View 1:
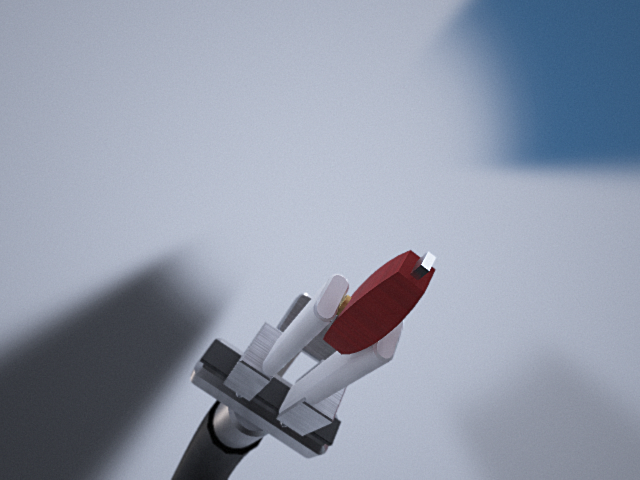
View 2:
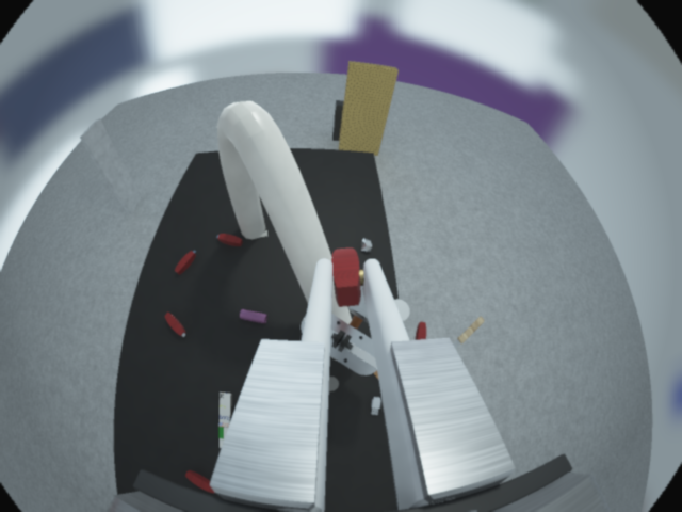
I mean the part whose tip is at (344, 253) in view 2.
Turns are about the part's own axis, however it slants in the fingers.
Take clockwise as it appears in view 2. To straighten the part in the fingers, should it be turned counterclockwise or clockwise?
Clockwise
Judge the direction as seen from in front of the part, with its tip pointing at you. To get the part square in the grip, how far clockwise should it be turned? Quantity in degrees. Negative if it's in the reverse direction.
-6.1
